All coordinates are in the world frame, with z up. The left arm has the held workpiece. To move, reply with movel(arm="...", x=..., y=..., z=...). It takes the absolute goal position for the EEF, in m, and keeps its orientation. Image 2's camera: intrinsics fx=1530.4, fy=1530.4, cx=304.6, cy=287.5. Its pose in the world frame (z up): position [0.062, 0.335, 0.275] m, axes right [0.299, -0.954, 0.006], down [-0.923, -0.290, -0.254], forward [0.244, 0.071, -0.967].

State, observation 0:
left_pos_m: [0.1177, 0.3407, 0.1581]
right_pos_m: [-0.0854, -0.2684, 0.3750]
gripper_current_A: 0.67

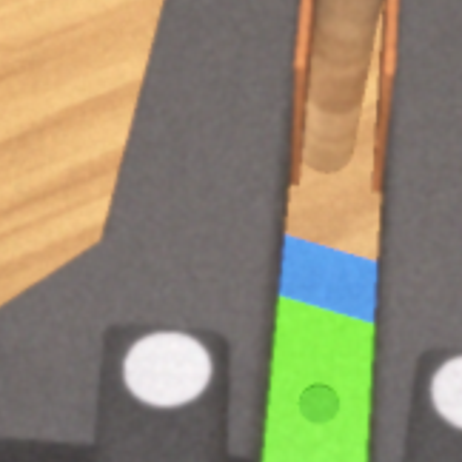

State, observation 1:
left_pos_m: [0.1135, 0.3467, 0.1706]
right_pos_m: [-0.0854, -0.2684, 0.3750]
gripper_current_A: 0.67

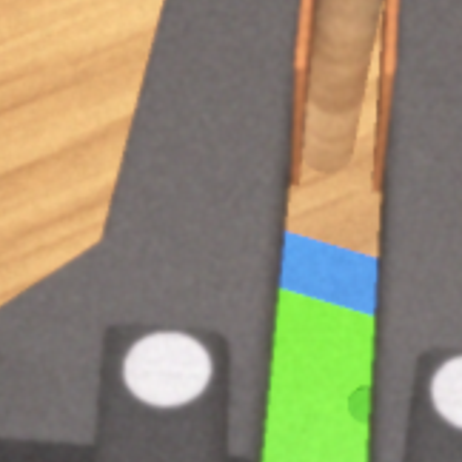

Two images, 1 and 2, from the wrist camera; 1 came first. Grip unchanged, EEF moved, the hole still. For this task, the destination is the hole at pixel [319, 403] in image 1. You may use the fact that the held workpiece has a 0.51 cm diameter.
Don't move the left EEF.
movel(arm="left", x=0.1135, y=0.3467, z=0.1706)
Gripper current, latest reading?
0.67 A
